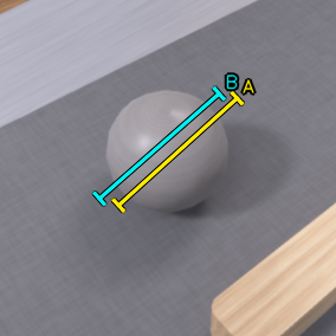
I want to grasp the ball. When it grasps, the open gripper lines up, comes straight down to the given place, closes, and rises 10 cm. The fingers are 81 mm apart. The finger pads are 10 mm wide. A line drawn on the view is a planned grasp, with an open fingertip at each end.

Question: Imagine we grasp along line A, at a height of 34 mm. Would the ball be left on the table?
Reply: No.
